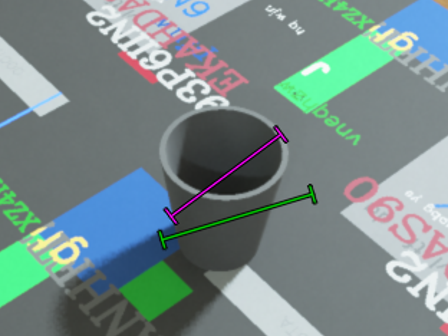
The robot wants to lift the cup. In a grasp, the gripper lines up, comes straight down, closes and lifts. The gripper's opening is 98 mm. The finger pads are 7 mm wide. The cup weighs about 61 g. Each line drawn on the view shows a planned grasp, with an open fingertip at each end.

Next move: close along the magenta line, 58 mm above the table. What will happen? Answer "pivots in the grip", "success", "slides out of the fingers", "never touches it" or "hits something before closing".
success
